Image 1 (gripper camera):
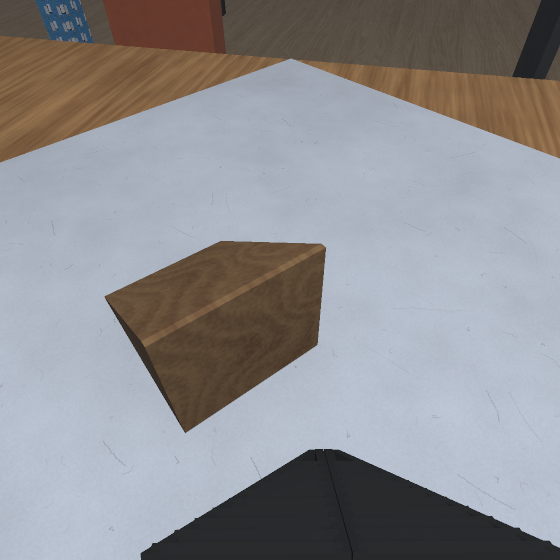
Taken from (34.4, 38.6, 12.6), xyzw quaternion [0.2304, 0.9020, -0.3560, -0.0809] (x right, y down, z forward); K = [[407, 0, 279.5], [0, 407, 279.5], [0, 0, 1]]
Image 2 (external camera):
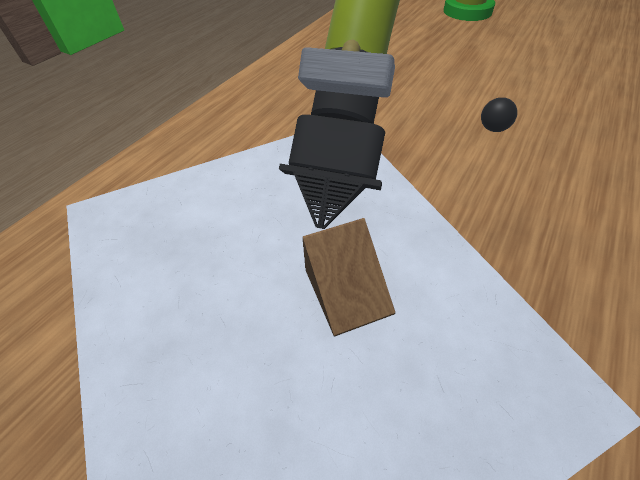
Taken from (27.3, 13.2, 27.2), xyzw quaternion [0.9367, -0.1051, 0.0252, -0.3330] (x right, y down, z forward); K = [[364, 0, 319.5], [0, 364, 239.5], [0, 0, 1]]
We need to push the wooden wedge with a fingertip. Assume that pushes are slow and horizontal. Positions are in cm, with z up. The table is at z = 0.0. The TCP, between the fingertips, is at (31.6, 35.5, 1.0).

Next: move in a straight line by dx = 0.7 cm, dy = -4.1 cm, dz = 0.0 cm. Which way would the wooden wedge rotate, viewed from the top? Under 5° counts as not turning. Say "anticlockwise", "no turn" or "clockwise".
no turn

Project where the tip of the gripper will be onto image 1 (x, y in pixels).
(240, 355)

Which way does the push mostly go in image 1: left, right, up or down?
up
